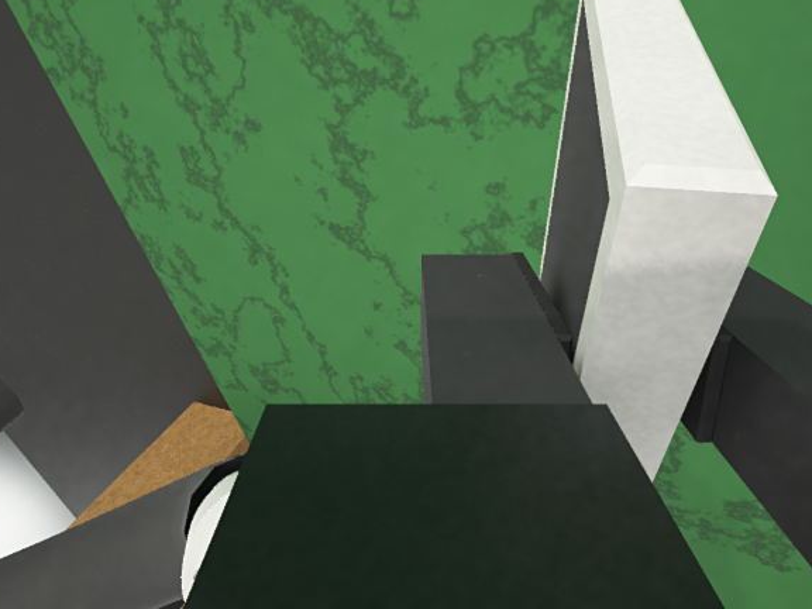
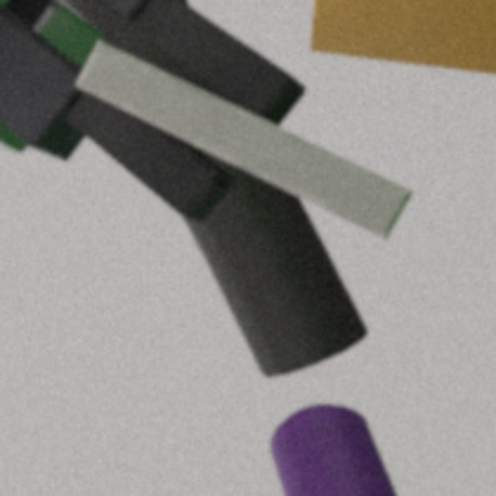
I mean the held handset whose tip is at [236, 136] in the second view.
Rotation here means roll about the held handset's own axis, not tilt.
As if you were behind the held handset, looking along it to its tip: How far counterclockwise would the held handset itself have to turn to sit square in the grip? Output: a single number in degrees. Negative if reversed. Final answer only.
10
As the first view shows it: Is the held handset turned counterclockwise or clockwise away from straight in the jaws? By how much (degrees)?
10° clockwise
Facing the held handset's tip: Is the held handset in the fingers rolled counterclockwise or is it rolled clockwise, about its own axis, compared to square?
Counterclockwise
